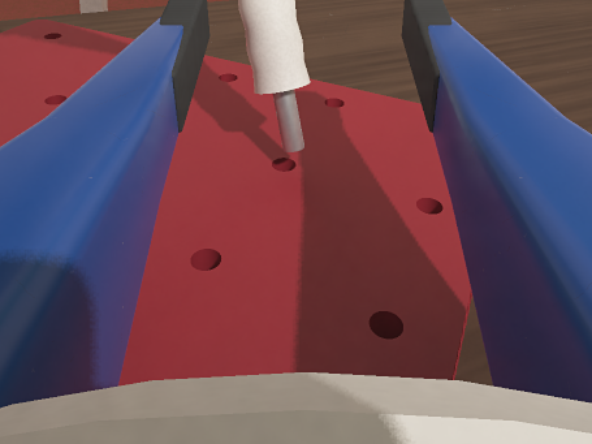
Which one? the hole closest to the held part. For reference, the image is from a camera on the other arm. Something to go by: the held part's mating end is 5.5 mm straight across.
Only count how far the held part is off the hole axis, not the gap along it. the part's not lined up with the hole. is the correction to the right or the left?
to the left
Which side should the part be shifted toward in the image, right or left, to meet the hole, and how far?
Left, 2.5 mm
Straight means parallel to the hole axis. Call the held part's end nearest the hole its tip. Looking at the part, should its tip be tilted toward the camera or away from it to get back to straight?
away
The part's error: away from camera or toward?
Toward the camera.
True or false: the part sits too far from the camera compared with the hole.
False
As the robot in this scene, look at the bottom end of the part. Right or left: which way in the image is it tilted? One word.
right
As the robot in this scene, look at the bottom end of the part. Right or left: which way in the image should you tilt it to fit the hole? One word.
left
